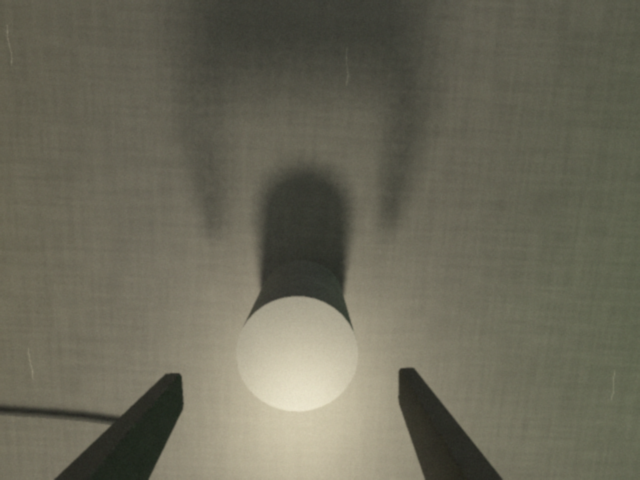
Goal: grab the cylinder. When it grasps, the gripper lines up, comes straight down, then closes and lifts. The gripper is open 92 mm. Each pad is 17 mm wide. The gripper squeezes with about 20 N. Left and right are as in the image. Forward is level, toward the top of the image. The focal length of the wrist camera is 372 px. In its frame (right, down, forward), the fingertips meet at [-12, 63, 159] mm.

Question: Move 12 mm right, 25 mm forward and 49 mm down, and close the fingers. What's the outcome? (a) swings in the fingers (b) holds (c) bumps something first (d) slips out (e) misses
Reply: b

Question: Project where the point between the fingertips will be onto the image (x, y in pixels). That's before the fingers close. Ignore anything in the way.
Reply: [317, 296]

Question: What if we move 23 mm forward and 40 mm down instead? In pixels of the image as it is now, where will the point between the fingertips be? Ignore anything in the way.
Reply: [294, 304]

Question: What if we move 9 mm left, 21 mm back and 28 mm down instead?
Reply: [277, 395]

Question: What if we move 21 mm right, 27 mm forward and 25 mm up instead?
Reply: [347, 353]

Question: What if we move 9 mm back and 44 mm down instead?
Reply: [295, 358]
